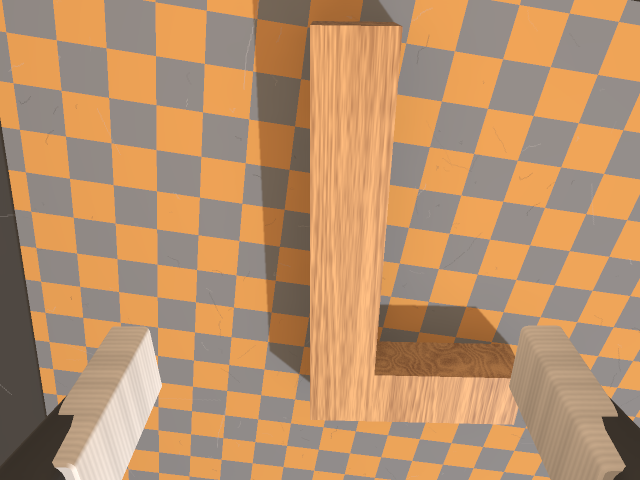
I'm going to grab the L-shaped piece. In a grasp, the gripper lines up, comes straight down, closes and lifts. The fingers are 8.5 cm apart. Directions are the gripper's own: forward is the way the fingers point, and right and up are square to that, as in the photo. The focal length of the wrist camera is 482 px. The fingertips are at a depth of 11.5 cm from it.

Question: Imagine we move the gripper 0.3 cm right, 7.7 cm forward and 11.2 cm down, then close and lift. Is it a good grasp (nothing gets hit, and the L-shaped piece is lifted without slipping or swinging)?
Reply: No.

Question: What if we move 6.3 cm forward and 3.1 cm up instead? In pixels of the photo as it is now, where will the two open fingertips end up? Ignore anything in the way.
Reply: (202, 155) and (464, 152)

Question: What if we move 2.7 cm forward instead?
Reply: (186, 294) and (482, 293)

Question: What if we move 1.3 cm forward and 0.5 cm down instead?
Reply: (174, 339) and (495, 339)
